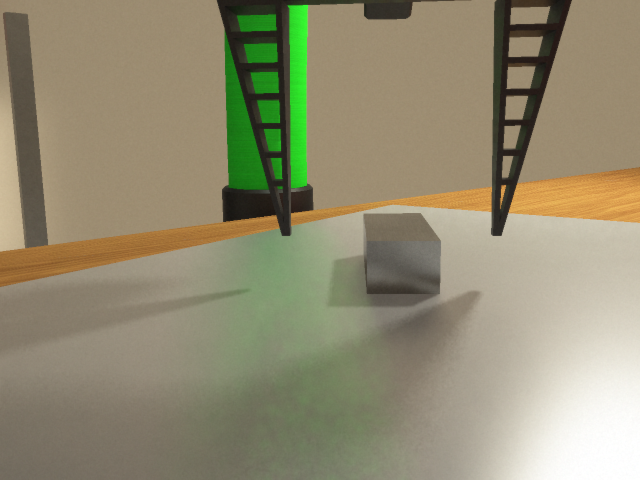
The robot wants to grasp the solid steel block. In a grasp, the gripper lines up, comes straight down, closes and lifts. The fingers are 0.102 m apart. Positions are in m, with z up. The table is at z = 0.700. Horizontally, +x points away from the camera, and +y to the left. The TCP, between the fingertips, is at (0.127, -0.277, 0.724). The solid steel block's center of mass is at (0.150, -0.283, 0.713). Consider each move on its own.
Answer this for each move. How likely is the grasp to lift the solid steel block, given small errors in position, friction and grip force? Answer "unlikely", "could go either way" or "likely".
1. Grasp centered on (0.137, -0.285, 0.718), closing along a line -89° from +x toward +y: likely
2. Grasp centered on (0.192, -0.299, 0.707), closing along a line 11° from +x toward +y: unlikely
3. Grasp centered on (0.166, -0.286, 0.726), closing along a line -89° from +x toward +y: could go either way
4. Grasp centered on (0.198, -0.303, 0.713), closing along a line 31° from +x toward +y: unlikely
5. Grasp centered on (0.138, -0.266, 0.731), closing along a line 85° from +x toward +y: unlikely
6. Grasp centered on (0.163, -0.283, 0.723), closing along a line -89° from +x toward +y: likely
